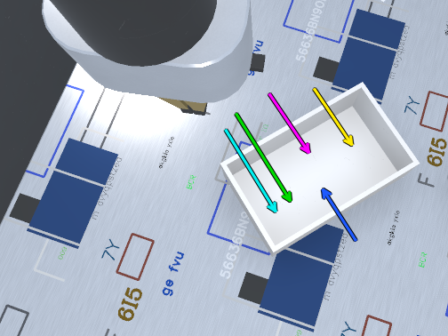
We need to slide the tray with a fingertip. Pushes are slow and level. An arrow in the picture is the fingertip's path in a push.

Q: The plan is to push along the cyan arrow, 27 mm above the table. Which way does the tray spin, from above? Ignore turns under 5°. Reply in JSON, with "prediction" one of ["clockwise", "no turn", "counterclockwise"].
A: {"prediction": "counterclockwise"}
